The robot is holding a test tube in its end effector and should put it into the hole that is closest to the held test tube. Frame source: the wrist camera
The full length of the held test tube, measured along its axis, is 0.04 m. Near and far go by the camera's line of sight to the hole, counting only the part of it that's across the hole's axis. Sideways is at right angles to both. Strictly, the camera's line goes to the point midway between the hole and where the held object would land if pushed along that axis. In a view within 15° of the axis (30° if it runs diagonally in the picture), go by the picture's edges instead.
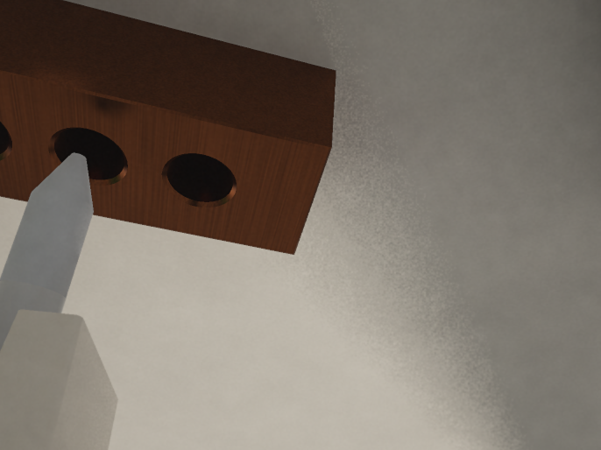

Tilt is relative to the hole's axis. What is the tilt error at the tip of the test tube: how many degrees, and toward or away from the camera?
20° toward the camera
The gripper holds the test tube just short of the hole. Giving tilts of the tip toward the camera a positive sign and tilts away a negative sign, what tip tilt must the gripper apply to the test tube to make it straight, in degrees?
-20°
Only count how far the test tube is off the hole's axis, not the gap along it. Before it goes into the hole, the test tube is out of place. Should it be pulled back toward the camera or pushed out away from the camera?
Pushed out
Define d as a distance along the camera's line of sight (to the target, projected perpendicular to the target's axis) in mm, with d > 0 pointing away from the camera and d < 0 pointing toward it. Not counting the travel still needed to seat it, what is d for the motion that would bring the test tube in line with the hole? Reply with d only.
5.6
